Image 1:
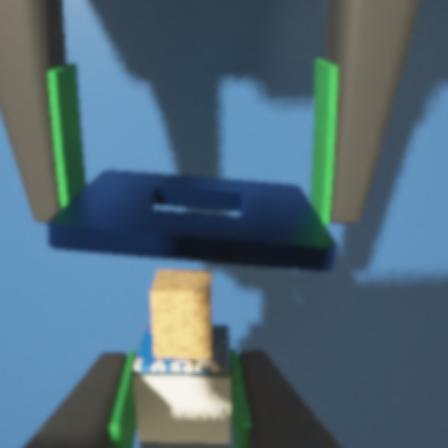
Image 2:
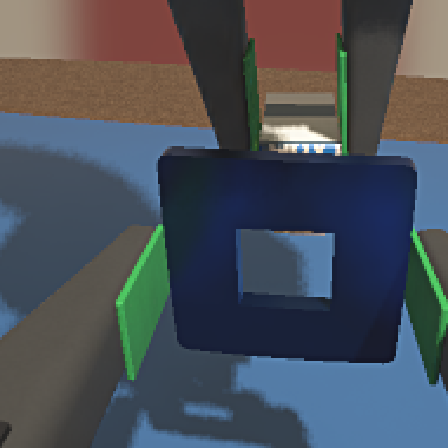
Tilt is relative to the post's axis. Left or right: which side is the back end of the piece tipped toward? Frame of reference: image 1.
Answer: Right

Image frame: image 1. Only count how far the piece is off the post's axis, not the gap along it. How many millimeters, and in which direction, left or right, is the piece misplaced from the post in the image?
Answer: 2.8 mm, right

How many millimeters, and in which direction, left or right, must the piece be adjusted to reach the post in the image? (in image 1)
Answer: 2.8 mm, left

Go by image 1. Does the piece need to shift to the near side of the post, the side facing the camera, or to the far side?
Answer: near

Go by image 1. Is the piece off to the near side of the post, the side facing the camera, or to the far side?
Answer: far

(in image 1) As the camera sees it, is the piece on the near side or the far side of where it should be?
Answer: the far side
